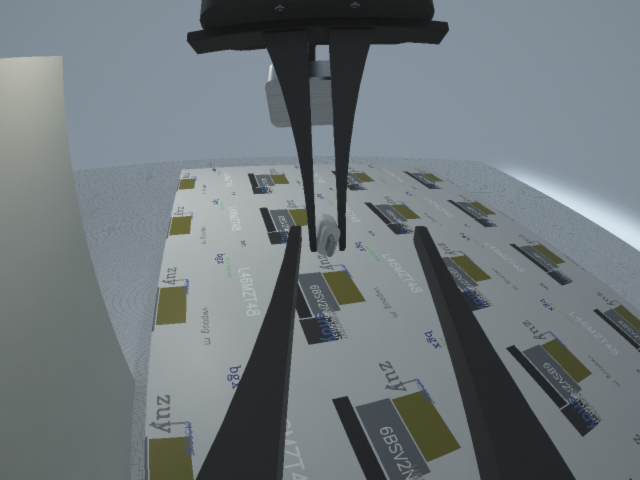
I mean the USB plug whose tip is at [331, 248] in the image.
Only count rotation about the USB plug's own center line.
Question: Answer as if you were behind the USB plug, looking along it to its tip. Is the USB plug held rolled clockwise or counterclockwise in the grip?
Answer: Counterclockwise

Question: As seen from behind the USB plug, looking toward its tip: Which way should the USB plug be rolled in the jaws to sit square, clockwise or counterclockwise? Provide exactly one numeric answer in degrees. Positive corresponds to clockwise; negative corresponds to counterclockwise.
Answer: 18
